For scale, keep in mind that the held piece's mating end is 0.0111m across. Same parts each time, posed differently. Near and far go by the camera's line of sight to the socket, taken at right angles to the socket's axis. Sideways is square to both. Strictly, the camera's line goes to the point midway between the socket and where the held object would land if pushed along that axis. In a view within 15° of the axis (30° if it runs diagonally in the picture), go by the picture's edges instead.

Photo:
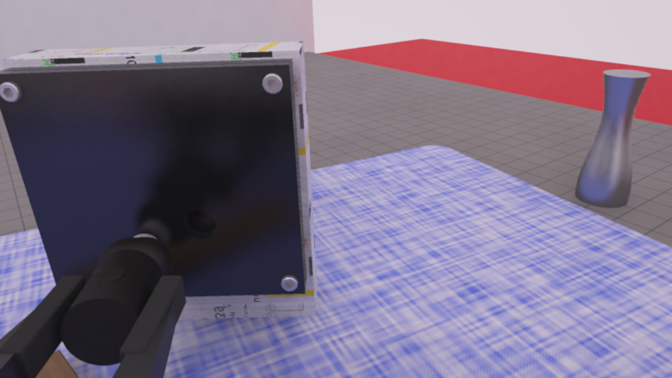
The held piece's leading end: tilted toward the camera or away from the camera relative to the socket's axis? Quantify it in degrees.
Away, 10 deg

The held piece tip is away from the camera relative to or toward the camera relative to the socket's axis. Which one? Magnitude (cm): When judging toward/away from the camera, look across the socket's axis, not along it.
Away, 1.77 cm

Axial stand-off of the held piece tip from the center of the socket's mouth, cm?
0.16 cm

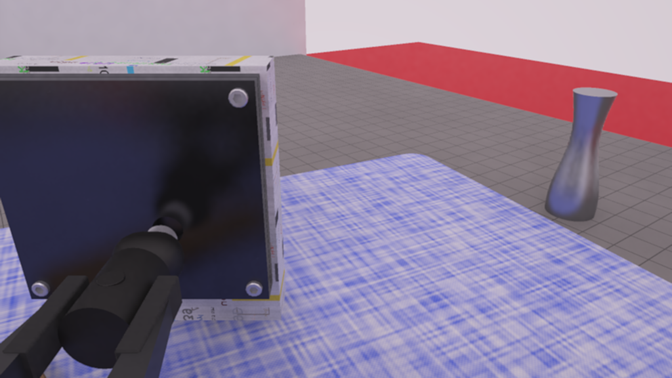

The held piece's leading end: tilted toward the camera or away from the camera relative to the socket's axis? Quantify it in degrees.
0 deg

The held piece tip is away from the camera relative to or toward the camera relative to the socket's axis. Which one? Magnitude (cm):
0.00 cm

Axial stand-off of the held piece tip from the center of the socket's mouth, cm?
0.53 cm

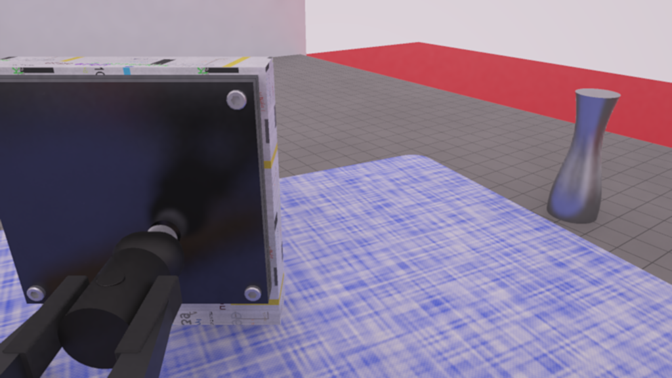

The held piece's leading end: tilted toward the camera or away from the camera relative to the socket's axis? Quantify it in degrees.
0 deg

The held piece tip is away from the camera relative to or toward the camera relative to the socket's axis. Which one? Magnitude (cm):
0.00 cm

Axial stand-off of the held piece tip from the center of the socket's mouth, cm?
0.22 cm

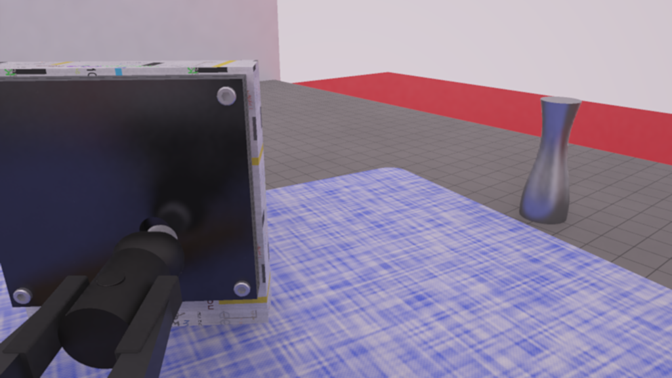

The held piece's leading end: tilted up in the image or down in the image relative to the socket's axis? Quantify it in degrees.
Up, 3 deg

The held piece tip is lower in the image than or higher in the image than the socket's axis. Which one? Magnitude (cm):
Higher, 0.03 cm

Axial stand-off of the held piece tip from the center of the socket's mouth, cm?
0.60 cm

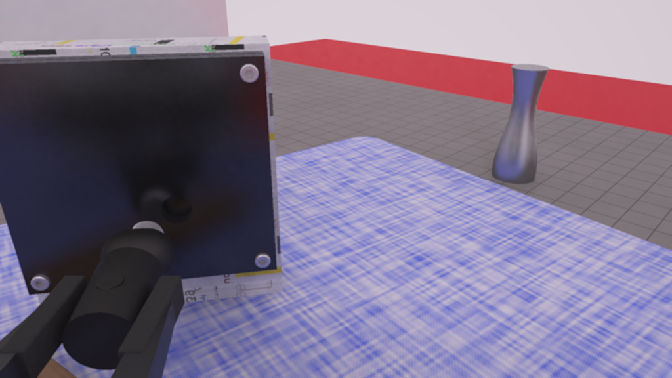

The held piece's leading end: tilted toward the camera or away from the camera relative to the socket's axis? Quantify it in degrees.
Toward, 4 deg

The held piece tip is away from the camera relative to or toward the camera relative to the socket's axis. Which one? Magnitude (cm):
Away, 0.68 cm

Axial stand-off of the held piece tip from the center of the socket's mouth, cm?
0.93 cm
